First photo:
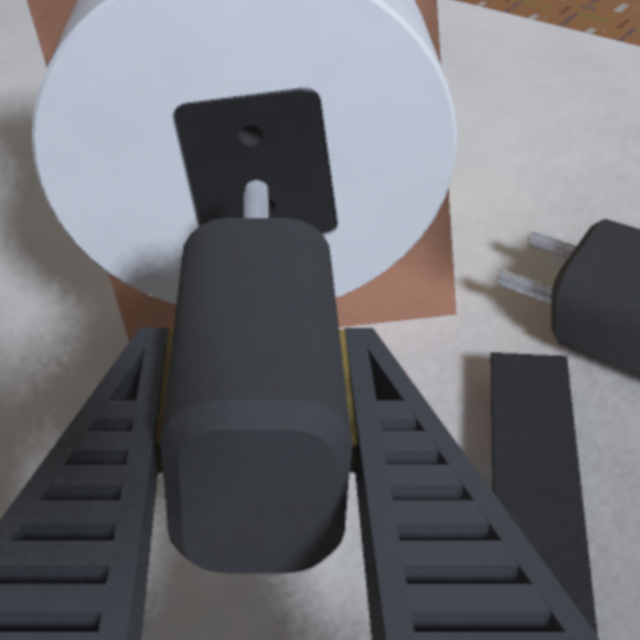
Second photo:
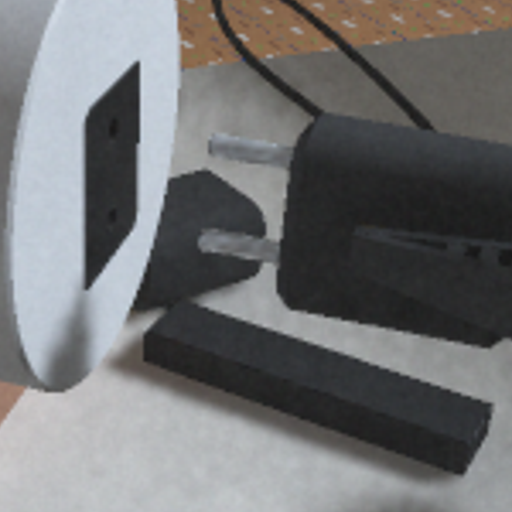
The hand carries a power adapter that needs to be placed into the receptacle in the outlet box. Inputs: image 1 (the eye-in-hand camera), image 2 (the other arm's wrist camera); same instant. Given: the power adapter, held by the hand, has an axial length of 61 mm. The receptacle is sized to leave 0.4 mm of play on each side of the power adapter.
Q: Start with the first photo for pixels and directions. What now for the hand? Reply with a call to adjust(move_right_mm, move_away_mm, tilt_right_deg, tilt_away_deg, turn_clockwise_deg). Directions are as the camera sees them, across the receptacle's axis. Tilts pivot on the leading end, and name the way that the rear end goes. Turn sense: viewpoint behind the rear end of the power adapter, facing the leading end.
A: adjust(0.3, 0.1, 0, 0, -9)
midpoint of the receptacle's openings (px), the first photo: (258, 172)
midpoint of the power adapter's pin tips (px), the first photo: (256, 227)
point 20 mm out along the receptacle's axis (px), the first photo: (257, 230)
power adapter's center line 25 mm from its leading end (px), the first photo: (256, 318)
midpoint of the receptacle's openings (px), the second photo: (112, 175)
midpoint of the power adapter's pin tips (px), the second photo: (206, 192)
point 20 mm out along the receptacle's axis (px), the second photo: (210, 192)
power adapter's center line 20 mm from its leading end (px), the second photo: (308, 210)
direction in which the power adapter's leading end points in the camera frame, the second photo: [-0.94, -0.19, 0.27]
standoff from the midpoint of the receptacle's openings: 19 mm
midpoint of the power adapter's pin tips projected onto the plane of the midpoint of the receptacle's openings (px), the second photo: (112, 175)
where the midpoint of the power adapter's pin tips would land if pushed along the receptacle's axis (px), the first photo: (256, 172)
